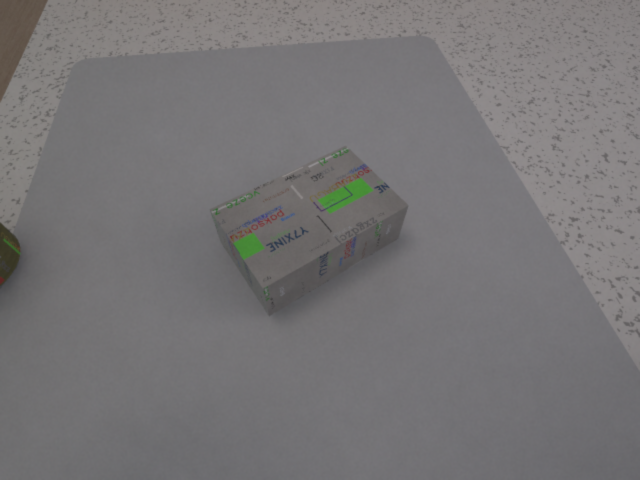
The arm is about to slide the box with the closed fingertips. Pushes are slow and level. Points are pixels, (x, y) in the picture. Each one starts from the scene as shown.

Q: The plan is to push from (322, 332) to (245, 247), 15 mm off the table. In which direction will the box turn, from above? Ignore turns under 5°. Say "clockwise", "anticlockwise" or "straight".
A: clockwise

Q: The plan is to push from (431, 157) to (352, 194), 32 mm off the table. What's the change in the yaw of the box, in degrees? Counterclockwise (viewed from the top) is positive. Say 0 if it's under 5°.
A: 0

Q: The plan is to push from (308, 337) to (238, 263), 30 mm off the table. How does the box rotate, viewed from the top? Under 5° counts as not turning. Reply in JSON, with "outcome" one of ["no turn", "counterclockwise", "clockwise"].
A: {"outcome": "clockwise"}

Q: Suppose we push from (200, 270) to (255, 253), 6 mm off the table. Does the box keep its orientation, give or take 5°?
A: Yes

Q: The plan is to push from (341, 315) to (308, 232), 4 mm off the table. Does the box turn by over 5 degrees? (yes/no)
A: no

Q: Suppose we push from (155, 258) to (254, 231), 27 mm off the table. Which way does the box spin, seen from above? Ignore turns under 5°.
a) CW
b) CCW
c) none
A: c
